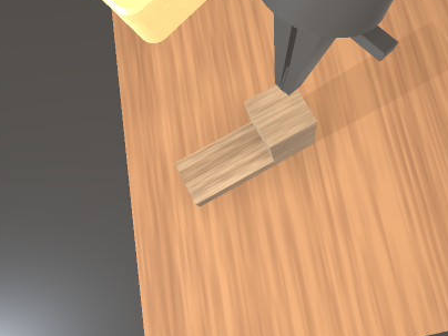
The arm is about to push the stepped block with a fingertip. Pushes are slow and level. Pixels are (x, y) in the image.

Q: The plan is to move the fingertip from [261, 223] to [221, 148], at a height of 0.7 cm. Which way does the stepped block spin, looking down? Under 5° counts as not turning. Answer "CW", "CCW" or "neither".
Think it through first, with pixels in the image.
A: In the image, it goes mostly up.
The center of mass is at [263, 137]. Projected to the push's height, it's at [265, 142].
The push's line passes left of the center of mass.
Pushing up, left of the center of mass, turns it clockwise.
Answer: CW
